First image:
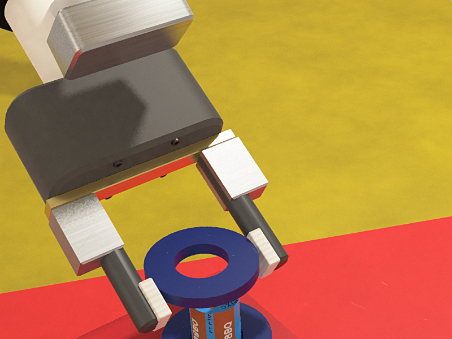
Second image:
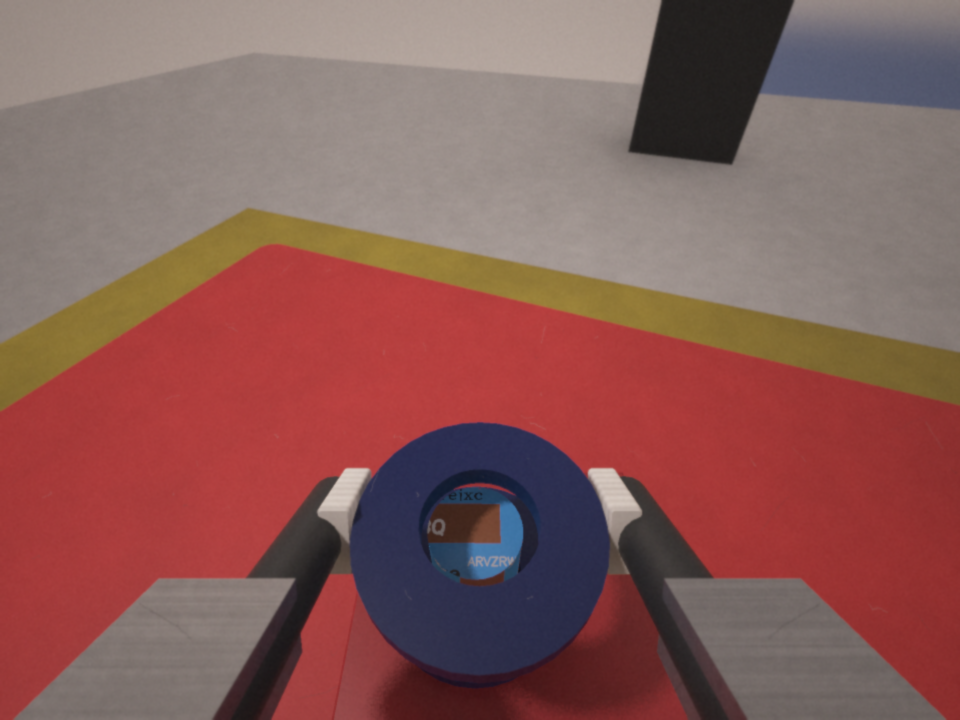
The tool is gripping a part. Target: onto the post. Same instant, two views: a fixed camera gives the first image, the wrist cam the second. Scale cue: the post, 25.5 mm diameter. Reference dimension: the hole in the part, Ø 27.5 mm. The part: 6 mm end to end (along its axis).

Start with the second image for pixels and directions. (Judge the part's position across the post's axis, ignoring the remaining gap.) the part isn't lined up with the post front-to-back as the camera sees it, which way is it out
forward, toward the camera

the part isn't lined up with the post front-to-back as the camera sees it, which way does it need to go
back, away from the camera

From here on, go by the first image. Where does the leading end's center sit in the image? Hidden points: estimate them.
[202, 270]

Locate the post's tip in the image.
[213, 296]

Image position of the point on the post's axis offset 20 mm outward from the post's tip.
[211, 264]

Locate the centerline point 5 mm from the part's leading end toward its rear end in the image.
[201, 262]

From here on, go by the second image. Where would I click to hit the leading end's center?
[479, 535]

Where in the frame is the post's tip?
[475, 529]

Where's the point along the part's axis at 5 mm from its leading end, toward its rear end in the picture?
[479, 524]

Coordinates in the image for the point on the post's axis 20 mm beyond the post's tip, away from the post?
[474, 489]

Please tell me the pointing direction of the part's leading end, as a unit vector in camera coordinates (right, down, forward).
[0.00, 0.73, 0.68]

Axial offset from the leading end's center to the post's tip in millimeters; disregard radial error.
12 mm

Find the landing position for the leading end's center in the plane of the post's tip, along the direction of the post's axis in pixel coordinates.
[479, 557]

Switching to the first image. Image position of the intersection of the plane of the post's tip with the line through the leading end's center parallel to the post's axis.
[203, 289]

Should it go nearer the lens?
Yes

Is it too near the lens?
No
